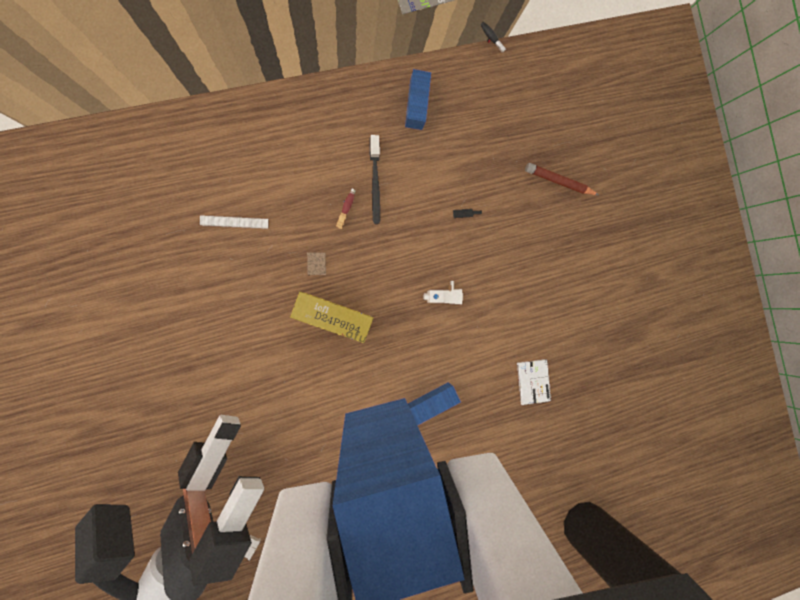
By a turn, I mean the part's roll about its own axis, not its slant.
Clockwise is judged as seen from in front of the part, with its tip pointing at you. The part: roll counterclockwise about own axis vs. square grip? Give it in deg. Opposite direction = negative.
-5.2
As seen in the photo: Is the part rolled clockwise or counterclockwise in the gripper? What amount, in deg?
counterclockwise, 5.2°
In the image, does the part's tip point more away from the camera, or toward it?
away
